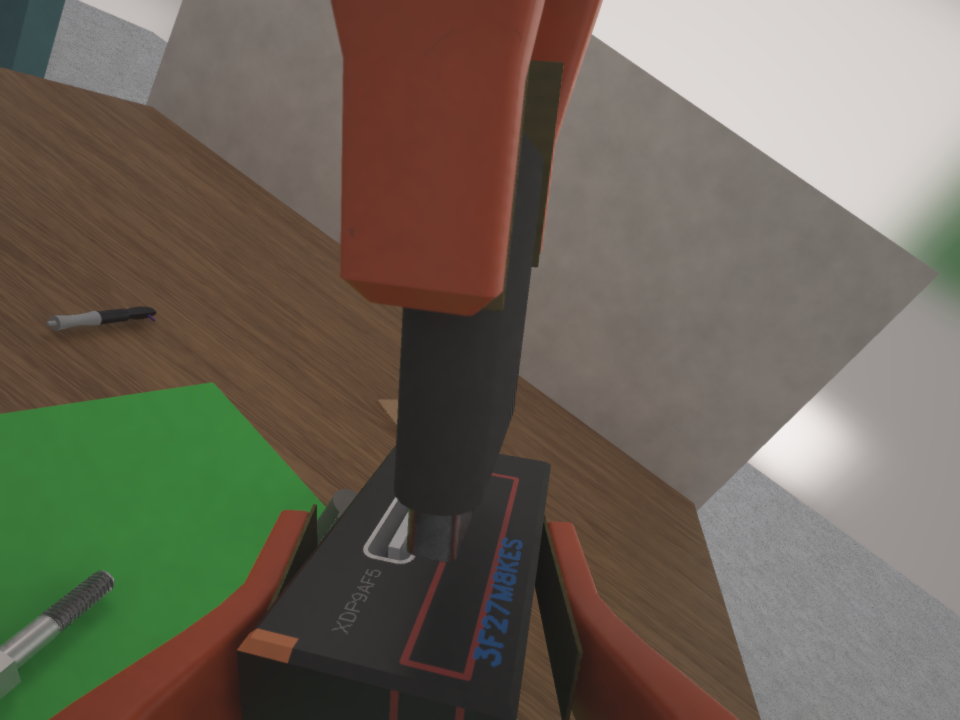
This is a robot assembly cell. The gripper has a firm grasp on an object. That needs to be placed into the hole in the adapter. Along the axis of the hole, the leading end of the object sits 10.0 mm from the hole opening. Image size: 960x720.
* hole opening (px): [420, 496]
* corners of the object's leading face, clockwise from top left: [465, 437], [499, 443], [454, 566], [403, 555]
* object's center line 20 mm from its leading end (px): [473, 351]
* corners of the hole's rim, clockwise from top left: [429, 449], [460, 455], [407, 562], [364, 553]
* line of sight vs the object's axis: 59°
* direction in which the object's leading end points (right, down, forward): [-0.09, 0.95, 0.30]
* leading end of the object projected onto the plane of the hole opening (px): [455, 548]
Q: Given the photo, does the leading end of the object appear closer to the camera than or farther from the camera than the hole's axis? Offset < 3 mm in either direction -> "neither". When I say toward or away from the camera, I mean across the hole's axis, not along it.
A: closer
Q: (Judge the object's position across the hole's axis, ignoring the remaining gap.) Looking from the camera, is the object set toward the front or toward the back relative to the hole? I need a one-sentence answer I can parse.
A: It is set toward the front.
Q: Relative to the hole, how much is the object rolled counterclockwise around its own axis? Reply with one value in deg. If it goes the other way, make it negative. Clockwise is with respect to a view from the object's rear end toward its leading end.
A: 0
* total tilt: 1°
